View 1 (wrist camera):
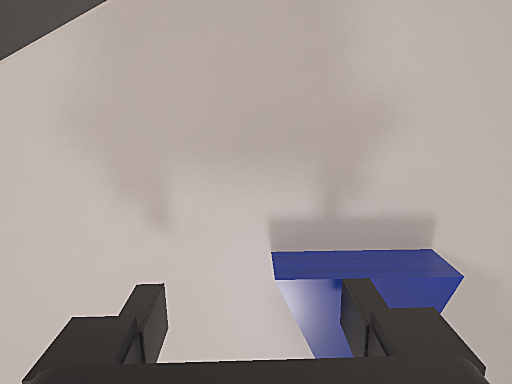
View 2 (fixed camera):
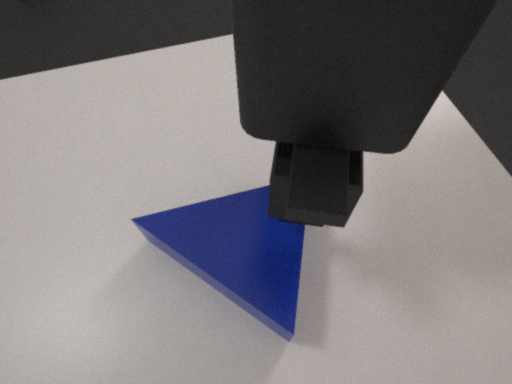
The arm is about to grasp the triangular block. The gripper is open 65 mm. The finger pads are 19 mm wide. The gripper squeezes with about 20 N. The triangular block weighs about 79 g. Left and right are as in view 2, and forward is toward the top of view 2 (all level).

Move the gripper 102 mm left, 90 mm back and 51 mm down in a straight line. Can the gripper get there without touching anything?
No.
